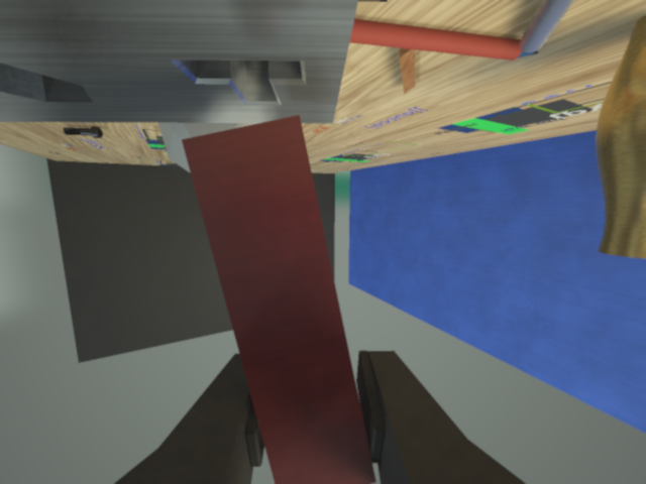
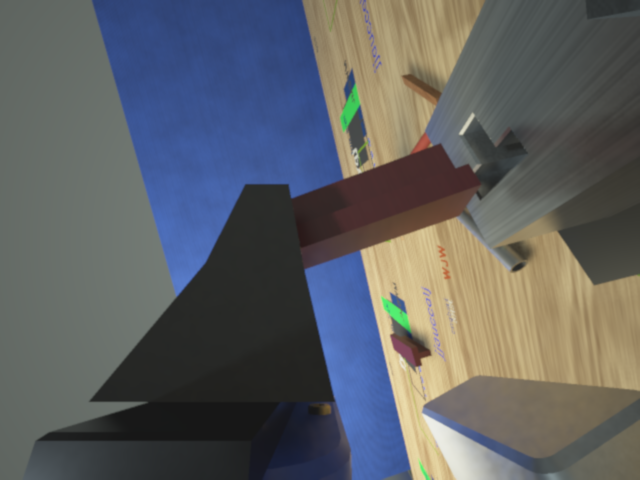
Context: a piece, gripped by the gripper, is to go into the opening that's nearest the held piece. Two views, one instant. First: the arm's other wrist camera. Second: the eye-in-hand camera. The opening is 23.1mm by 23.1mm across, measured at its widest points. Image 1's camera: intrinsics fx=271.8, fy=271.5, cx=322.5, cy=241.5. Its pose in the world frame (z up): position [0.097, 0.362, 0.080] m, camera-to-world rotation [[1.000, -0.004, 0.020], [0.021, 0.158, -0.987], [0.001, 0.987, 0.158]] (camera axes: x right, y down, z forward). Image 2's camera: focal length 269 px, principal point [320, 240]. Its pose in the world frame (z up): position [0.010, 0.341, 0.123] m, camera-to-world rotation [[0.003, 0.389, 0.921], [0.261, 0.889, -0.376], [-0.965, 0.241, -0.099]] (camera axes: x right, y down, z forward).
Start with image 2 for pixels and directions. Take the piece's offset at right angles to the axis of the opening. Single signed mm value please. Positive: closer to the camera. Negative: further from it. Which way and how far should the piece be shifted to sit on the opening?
-2.0
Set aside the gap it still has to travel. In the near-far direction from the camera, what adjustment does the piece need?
Move it farther from the camera.
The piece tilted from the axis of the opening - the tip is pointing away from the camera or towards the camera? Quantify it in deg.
towards, 10°
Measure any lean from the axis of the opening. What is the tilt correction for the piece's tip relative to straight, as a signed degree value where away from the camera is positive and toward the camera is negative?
+10°
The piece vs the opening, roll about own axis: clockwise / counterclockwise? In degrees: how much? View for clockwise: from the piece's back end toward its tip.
clockwise, 1°
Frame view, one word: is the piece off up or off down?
down
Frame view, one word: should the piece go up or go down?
up
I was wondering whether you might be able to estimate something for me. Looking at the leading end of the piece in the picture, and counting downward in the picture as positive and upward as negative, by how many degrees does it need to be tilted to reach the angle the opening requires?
+7°
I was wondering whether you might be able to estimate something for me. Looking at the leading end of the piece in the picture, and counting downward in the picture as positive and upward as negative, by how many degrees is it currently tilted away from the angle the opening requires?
-7°
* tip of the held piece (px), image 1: [253, 141]
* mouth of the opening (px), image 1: [252, 87]
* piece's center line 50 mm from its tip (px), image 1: [303, 351]
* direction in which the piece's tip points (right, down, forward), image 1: [-0.20, -0.97, -0.14]
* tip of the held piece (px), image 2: [453, 174]
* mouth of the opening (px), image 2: [482, 150]
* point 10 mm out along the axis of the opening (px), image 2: [455, 157]
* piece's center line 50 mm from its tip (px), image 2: [309, 226]
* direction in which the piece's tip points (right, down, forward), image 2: [0.94, -0.33, -0.08]
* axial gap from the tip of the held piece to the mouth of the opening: 12.9 mm
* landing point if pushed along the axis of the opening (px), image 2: [489, 166]
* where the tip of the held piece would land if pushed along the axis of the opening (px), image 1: [251, 76]
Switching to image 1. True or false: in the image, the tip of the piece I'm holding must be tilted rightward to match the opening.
True
